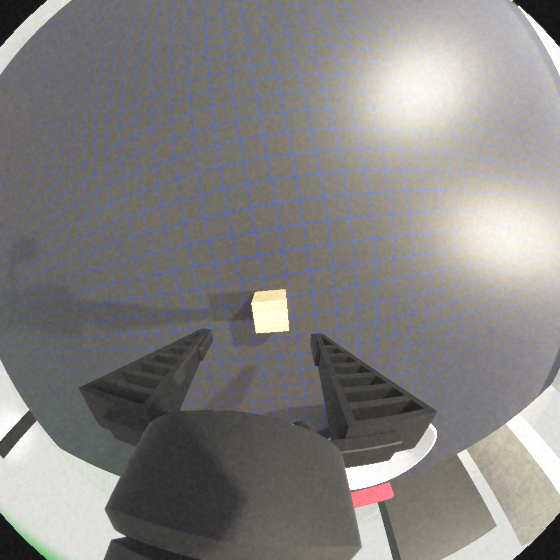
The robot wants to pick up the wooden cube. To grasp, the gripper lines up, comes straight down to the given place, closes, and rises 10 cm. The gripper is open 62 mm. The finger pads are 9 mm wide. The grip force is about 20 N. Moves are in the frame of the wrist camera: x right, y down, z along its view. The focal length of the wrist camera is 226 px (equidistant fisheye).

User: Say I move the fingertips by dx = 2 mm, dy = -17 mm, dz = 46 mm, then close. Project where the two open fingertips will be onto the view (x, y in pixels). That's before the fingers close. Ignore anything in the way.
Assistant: (230, 302) and (305, 304)

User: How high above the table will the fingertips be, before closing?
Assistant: 3 mm

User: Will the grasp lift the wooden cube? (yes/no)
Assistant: yes

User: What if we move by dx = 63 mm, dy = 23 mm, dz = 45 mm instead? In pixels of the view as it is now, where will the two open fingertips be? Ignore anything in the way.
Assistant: (303, 349) and (372, 347)

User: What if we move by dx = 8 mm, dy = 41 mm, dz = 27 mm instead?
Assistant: (235, 376) and (314, 379)

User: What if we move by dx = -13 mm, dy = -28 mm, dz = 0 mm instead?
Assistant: (193, 290) and (290, 294)

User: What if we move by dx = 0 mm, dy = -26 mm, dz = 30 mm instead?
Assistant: (223, 292) and (305, 295)
